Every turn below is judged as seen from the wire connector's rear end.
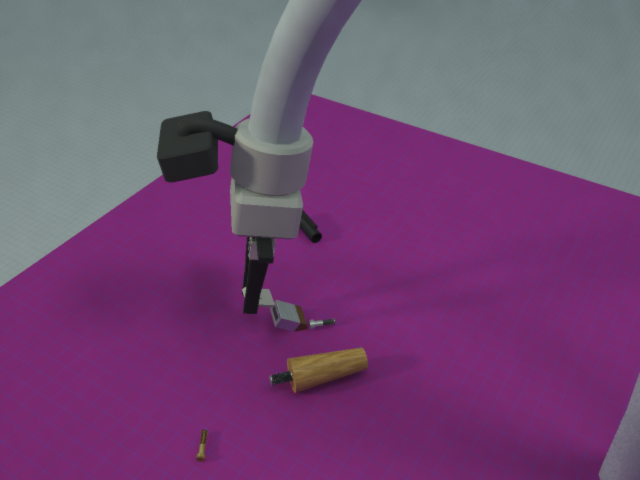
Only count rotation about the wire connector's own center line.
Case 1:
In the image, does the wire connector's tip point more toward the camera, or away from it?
away
